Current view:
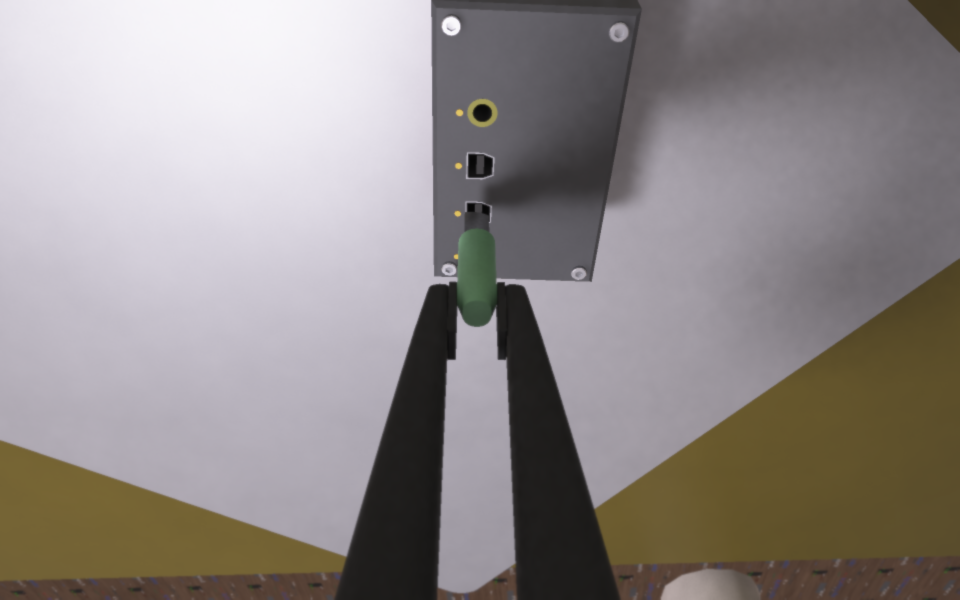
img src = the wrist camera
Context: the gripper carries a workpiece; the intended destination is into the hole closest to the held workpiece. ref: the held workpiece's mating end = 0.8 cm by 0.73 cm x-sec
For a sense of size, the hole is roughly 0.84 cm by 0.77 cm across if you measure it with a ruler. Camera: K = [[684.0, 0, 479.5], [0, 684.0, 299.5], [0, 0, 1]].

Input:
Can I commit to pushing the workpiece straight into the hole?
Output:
Not yet. Move the workpiece 5 mm away from the viewer. Then push it straight in.
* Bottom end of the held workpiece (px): (476, 222)
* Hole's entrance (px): (478, 213)
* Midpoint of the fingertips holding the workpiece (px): (476, 296)
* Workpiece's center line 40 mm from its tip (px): (476, 309)
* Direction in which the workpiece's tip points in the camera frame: [0.00, -0.65, 0.76]
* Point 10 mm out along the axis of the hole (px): (477, 231)
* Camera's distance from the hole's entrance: 22.3 cm
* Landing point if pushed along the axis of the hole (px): (477, 200)
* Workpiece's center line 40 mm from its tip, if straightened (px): (474, 309)
